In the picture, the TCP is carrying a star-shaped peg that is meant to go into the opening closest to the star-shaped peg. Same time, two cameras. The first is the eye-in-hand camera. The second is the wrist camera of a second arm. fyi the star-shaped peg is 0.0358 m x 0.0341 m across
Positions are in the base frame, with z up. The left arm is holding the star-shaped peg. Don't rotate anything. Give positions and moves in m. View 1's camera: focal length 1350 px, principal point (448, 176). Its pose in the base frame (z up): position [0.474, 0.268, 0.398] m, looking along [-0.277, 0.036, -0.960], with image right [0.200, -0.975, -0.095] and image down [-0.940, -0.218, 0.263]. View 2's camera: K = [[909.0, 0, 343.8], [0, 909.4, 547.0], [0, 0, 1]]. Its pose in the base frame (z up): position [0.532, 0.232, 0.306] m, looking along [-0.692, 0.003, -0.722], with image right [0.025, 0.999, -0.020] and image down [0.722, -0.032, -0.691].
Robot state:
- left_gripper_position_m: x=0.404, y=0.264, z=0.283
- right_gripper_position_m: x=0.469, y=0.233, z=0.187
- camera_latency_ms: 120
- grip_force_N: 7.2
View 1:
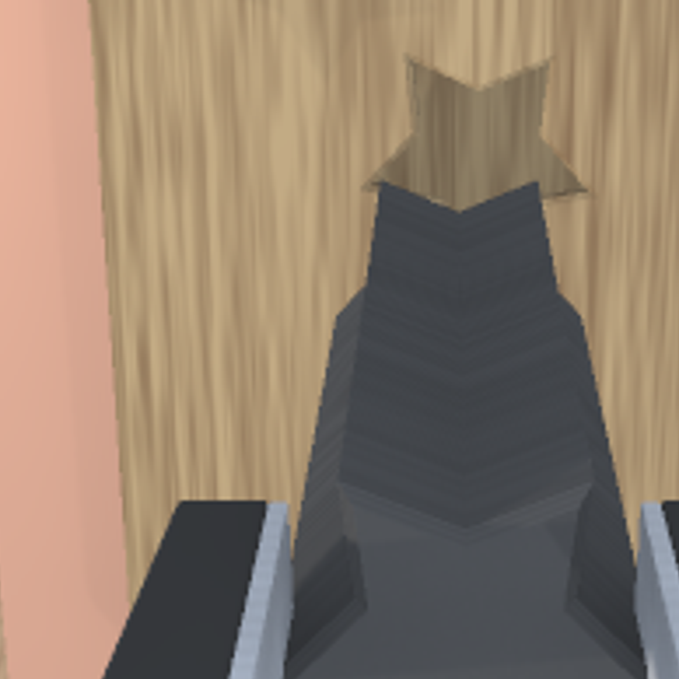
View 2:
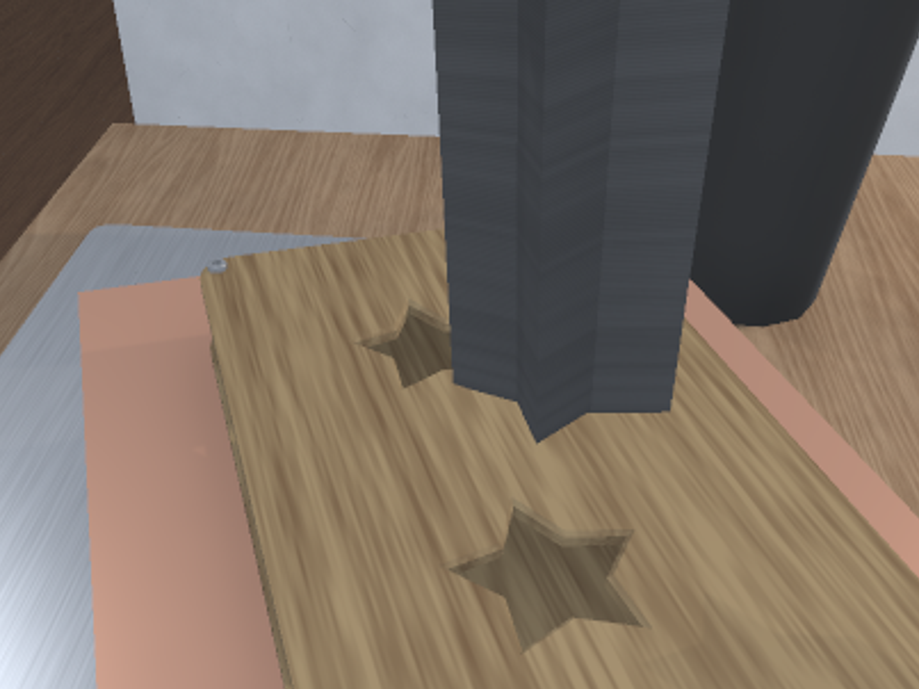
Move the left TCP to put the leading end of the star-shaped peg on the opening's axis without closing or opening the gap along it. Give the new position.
x=0.412, y=0.266, z=0.283

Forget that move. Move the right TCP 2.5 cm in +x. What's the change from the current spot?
x=0.025, y=0.000, z=0.000
